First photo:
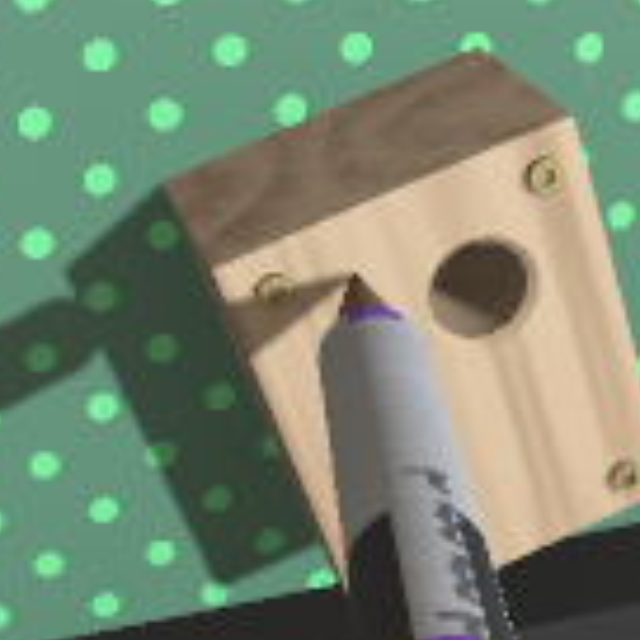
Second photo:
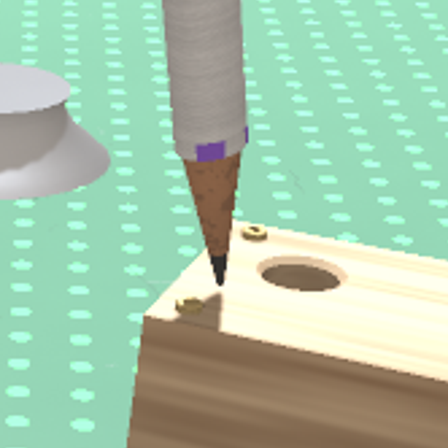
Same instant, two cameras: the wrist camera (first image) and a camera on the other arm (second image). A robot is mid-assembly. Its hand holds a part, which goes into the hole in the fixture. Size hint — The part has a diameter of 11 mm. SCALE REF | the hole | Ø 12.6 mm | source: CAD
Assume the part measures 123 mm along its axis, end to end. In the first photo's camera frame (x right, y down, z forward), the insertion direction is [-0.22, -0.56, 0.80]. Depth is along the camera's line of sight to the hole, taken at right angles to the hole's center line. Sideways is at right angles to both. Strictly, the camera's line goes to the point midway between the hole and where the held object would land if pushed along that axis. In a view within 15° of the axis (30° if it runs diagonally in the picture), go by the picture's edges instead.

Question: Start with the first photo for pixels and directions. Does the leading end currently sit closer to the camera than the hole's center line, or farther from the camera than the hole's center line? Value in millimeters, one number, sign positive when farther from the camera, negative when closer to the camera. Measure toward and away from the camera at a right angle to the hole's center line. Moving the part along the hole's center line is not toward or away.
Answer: -13.3
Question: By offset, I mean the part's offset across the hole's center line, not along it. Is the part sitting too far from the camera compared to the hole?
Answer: No
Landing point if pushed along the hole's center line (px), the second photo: (219, 291)
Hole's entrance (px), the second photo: (301, 273)
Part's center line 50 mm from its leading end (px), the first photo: (398, 472)
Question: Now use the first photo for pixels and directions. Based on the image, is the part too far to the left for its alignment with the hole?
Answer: Yes
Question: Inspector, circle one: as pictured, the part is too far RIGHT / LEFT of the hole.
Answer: Left
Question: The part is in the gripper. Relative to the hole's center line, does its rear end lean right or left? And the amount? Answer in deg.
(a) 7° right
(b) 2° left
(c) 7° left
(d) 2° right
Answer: c
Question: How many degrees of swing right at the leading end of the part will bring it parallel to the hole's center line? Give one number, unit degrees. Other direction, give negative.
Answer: -7
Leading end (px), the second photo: (220, 284)
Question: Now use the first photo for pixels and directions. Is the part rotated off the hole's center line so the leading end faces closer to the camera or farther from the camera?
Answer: Farther
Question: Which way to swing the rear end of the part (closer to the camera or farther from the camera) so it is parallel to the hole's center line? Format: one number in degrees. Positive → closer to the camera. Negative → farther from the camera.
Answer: -12
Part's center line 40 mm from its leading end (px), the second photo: (204, 44)
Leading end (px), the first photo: (354, 277)
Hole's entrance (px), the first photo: (481, 294)
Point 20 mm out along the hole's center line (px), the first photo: (548, 369)
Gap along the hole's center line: 1.2 mm
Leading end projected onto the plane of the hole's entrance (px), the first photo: (351, 273)
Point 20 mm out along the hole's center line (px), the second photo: (323, 153)
